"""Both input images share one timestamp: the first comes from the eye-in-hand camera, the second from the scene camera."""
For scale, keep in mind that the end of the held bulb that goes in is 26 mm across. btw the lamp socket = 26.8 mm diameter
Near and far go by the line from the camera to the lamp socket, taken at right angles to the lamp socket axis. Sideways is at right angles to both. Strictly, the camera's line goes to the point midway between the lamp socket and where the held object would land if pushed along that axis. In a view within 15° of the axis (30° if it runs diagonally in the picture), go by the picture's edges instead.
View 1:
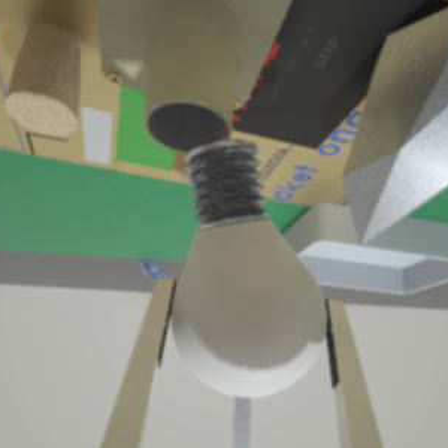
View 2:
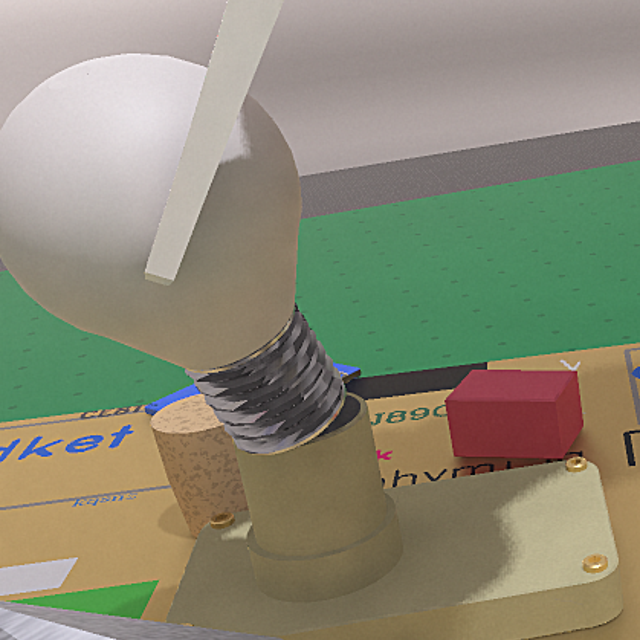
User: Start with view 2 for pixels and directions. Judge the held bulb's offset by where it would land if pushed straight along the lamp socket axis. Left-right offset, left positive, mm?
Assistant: 1 mm

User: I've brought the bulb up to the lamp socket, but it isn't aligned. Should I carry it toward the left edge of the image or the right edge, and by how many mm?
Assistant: The right edge, 1 mm

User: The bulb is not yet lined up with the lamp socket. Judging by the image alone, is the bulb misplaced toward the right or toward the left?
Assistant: Toward the left

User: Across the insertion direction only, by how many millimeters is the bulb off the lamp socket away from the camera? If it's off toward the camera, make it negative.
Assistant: -12 mm

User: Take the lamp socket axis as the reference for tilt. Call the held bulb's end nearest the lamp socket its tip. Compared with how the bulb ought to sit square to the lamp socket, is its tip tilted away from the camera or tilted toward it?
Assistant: Away from the camera

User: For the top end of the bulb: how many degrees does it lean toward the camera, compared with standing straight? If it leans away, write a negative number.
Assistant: +14°

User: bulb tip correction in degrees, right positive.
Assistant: -17

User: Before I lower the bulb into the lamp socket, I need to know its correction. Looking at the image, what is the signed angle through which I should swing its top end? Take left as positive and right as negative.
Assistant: -17°
